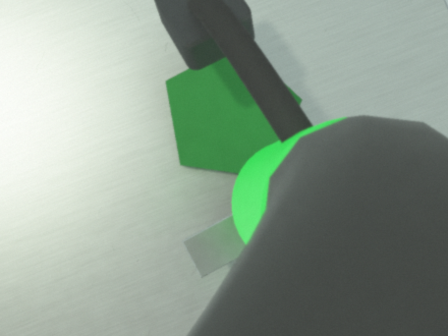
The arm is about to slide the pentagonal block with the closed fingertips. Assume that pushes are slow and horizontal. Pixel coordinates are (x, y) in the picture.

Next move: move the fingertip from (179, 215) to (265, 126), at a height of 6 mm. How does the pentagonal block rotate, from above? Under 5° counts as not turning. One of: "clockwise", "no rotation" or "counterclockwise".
counterclockwise
